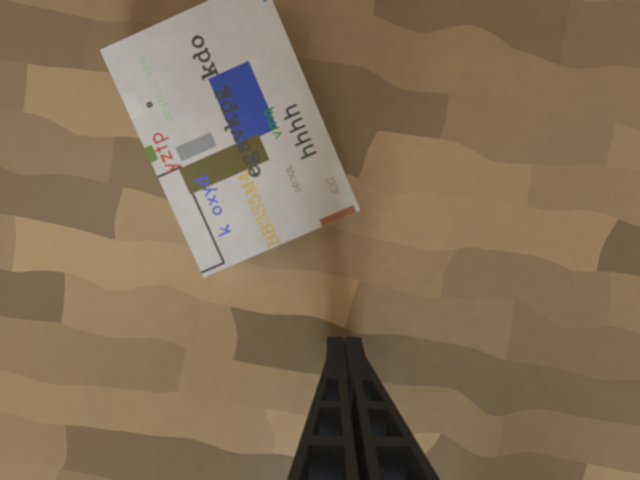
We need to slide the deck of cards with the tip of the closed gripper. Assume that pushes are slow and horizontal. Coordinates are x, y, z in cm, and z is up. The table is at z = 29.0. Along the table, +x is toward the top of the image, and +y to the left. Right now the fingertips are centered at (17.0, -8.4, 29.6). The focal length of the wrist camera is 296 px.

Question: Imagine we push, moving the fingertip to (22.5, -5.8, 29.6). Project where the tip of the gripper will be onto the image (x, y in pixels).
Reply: (275, 215)

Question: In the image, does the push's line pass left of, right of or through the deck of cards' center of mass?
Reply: Through it

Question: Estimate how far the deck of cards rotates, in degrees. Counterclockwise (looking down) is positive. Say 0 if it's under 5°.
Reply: 0
